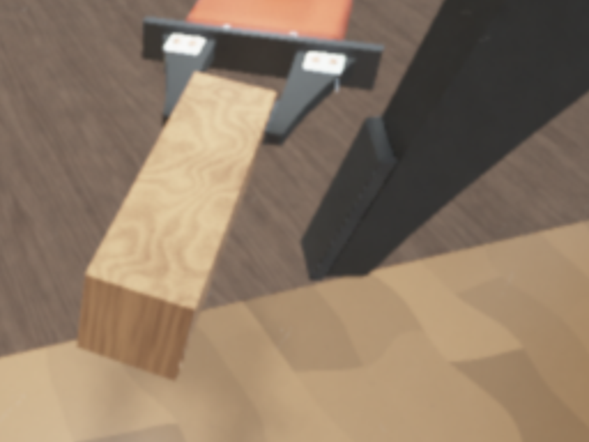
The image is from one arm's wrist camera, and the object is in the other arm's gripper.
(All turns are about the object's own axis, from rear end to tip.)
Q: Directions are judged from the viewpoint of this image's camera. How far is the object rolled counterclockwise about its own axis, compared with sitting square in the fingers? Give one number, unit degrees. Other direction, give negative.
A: -6.5
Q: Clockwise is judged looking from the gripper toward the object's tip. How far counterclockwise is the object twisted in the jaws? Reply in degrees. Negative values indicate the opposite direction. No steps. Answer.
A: +6.5
